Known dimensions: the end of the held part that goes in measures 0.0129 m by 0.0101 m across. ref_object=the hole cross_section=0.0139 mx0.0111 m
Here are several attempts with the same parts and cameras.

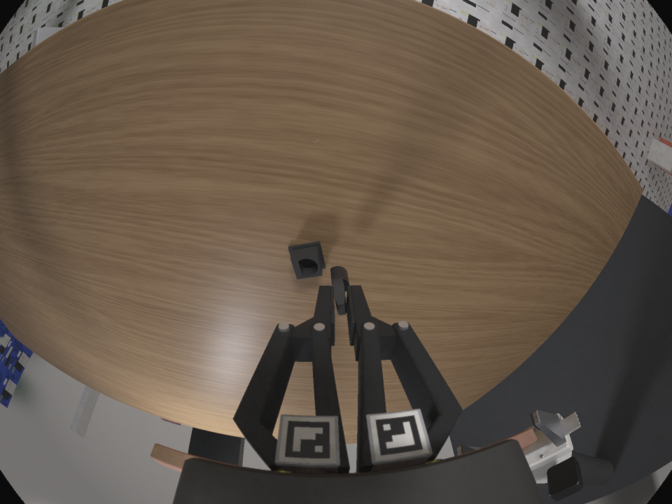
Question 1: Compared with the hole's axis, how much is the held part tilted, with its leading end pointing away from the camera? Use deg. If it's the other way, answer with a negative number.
-4
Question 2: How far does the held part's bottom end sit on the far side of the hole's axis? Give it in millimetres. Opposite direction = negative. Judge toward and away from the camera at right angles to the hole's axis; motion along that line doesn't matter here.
2
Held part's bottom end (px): (337, 273)
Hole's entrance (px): (306, 267)
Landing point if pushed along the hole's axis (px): (336, 270)

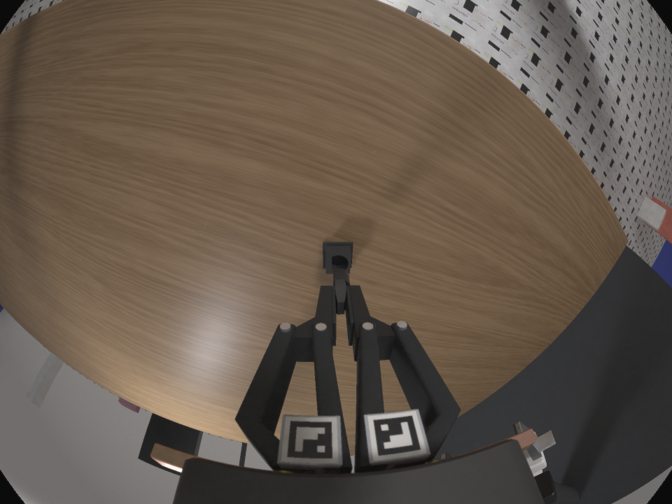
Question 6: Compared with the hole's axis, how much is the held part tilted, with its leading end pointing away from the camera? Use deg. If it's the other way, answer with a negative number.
0
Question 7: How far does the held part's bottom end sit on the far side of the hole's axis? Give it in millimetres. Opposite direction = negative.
0
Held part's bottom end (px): (338, 276)
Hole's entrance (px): (338, 263)
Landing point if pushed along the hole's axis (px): (338, 263)
